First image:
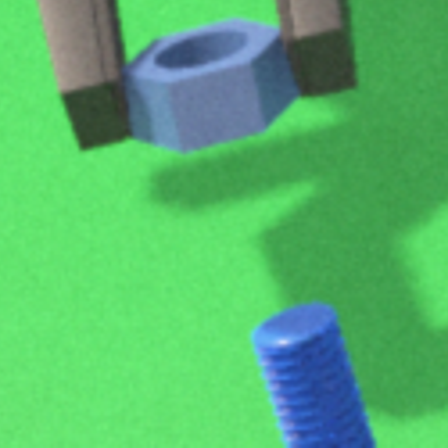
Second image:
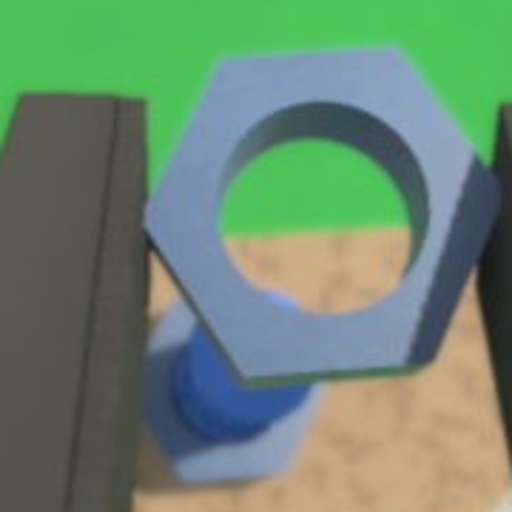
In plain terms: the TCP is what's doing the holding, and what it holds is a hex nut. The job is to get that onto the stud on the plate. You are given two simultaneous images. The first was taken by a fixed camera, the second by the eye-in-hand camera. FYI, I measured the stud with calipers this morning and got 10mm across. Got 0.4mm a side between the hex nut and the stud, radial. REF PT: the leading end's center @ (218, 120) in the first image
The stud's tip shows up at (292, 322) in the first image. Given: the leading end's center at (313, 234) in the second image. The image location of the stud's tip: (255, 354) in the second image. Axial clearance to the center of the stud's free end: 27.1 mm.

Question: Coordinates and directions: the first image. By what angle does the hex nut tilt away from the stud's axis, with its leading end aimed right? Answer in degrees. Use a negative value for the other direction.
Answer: -4
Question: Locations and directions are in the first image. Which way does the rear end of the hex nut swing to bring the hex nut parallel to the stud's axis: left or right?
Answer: Left
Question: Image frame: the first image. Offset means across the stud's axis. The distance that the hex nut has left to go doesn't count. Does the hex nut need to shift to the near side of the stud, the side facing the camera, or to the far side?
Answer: far
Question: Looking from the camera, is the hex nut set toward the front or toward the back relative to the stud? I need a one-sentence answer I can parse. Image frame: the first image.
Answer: It is set toward the front.
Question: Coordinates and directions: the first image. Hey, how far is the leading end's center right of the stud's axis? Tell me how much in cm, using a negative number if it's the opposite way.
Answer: -0.1
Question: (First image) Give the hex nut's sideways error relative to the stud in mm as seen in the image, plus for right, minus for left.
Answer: -1 mm
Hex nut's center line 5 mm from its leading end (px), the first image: (208, 79)
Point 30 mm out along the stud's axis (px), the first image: (217, 82)
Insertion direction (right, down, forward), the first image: [0.23, 0.94, 0.25]
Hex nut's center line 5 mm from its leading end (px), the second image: (319, 217)
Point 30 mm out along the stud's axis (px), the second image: (306, 299)
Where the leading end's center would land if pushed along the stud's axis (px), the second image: (266, 299)
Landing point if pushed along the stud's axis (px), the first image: (286, 338)
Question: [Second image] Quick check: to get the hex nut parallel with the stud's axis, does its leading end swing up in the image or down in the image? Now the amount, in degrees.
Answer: 0°
